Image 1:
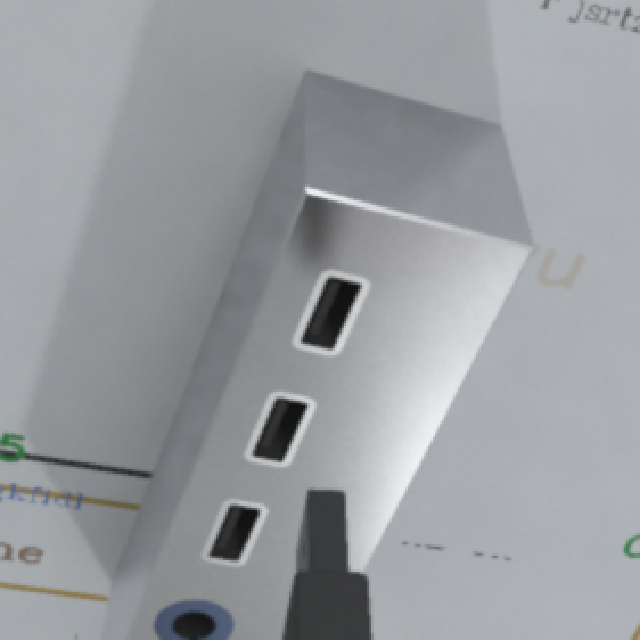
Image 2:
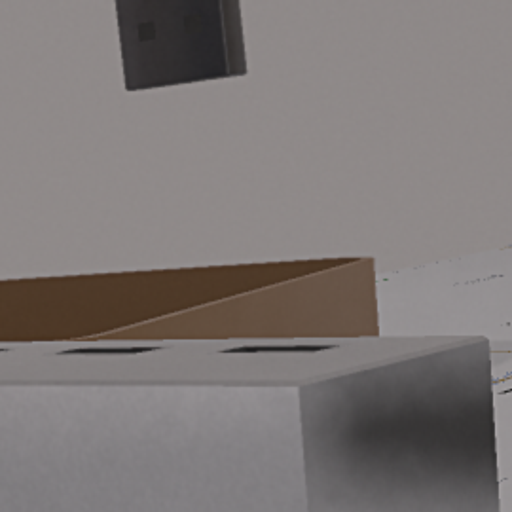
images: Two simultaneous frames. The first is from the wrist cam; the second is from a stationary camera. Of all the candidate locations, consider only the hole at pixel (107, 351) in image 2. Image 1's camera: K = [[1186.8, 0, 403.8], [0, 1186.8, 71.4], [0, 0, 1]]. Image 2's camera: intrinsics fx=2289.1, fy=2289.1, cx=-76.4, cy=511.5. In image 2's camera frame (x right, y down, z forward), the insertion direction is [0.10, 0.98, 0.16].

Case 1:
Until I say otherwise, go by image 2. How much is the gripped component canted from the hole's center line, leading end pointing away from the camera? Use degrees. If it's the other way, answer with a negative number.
0

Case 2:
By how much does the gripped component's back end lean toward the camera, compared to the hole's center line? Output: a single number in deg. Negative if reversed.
0

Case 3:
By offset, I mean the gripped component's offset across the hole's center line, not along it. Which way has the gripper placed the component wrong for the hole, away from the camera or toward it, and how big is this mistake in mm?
Toward the camera, 10 mm.

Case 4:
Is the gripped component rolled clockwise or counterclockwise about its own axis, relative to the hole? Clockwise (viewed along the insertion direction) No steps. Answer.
counterclockwise

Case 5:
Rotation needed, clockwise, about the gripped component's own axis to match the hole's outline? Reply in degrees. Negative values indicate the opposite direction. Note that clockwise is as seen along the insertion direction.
+11

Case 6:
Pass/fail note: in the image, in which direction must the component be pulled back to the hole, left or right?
Left

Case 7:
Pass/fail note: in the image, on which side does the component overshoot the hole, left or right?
Right
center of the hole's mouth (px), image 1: (279,429)
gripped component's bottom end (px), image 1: (320,521)
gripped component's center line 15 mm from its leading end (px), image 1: (323,638)
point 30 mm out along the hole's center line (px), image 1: (275,614)
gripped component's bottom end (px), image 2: (186,83)
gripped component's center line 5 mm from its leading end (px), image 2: (180,34)
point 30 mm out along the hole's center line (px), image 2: (82,72)
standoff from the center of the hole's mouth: 28 mm
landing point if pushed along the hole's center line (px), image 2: (208,351)
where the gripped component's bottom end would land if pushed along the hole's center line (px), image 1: (318,358)

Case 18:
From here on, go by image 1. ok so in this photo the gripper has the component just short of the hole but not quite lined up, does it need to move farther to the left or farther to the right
farther to the left
